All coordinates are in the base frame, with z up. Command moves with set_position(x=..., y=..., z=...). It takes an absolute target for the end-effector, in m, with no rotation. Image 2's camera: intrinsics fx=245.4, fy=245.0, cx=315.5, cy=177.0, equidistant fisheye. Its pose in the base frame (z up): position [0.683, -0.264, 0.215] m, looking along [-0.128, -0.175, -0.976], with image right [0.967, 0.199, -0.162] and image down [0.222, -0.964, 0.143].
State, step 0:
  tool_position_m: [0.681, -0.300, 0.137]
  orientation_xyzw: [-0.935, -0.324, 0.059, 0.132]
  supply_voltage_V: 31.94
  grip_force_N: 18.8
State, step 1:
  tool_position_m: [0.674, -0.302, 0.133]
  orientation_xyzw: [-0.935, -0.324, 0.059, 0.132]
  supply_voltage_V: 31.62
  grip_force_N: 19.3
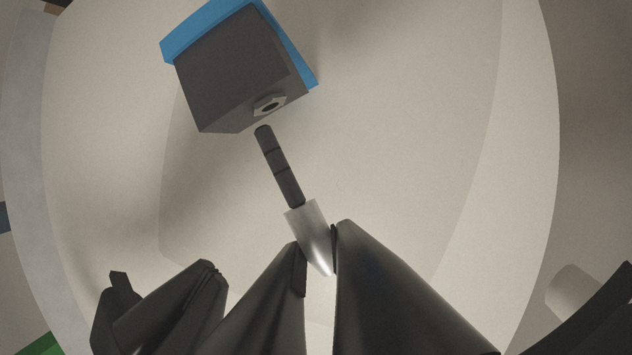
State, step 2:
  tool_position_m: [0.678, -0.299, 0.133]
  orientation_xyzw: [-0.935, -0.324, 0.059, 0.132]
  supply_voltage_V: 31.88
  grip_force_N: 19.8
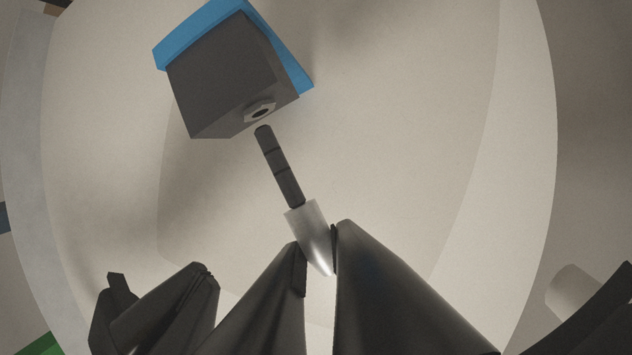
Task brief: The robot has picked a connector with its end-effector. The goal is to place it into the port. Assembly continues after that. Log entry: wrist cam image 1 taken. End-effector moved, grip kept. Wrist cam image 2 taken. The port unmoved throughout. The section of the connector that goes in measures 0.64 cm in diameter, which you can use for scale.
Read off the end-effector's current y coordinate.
-0.299
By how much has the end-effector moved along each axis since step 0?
[-0.003, 0.001, -0.004]
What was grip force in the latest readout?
19.8 N
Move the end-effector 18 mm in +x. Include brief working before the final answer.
Now at [0.678, -0.299, 0.133]
Move by [0.018, 0.000, 0.000]
x: 0.678 + 0.018 = 0.696
y: -0.299 + 0.000 = -0.299
z: 0.133 + 0.000 = 0.133
Answer: set_position(x=0.696, y=-0.299, z=0.133)
